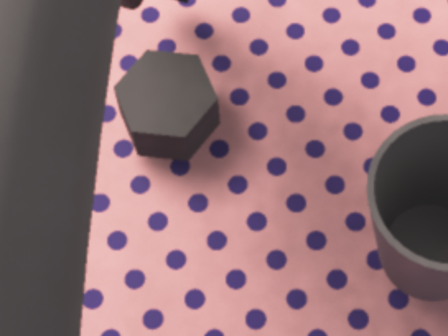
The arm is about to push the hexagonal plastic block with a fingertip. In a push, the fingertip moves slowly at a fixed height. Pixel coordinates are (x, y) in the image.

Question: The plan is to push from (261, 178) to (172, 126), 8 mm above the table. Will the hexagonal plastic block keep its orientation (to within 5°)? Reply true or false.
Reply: false
